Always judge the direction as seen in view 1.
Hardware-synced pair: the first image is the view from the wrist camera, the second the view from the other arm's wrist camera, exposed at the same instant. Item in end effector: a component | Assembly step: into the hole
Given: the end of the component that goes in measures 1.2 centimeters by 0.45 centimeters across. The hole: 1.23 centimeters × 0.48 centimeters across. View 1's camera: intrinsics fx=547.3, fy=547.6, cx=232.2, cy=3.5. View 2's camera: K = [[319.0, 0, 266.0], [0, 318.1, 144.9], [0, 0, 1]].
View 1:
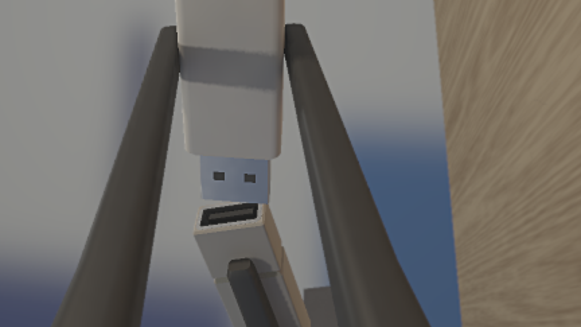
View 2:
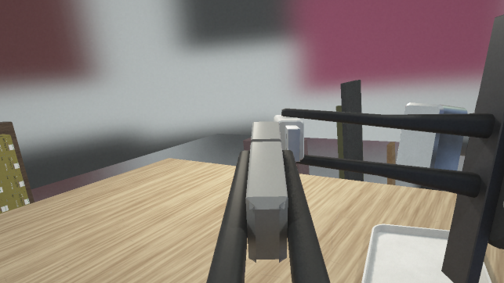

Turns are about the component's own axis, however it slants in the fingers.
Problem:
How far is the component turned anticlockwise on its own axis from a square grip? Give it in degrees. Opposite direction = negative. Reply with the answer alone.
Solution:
-8
